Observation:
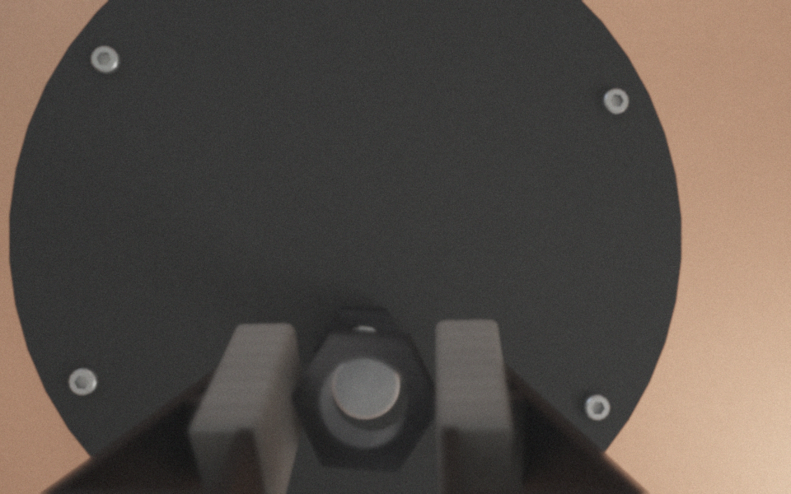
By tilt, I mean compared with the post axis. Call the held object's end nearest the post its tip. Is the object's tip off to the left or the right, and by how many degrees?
The right, 8°
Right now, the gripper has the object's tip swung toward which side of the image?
Right
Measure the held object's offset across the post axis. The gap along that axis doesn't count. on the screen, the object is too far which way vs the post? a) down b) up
b
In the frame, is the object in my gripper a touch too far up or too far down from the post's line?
up
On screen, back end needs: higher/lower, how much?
Lower, 2°
